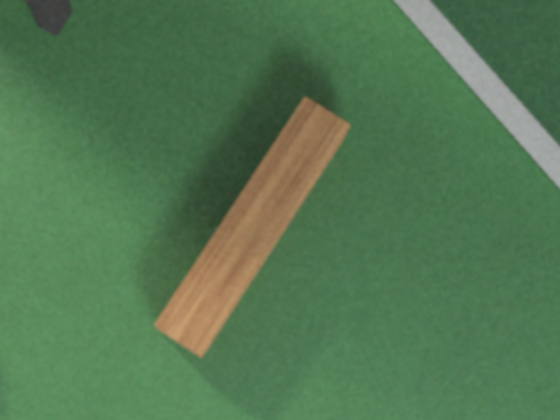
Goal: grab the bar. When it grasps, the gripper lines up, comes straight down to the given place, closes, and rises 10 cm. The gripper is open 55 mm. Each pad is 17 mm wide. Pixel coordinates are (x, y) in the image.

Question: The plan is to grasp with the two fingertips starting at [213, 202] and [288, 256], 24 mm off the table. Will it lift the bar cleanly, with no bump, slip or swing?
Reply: Yes.
